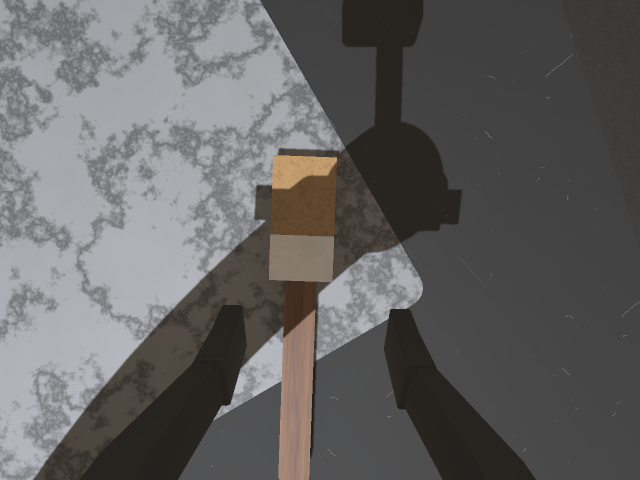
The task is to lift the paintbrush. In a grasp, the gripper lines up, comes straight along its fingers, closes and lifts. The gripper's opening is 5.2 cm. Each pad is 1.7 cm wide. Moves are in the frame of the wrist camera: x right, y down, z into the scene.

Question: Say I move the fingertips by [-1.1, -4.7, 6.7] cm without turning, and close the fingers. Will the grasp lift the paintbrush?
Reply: Yes.

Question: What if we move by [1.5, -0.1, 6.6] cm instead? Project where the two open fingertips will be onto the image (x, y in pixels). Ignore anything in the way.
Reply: [298, 292] and [388, 294]

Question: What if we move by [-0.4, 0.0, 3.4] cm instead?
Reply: [254, 307] and [363, 309]

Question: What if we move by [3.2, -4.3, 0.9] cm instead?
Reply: [330, 212] and [461, 216]
